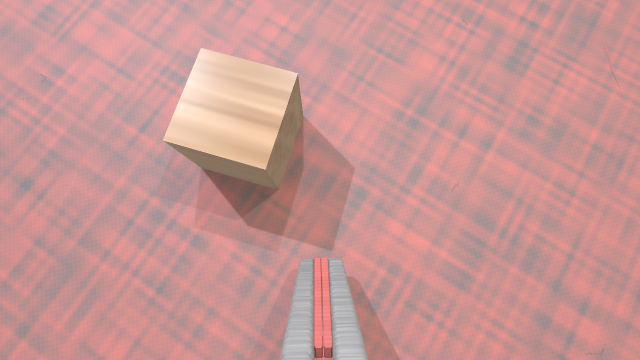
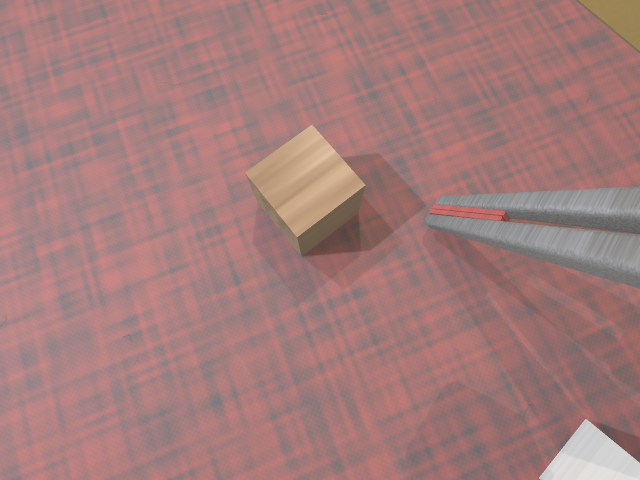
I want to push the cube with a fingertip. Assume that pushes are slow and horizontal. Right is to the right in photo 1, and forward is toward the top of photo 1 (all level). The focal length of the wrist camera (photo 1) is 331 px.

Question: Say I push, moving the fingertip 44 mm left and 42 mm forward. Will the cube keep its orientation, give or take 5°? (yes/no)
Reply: no

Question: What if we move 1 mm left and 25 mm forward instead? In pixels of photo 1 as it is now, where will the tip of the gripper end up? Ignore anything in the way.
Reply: [318, 198]
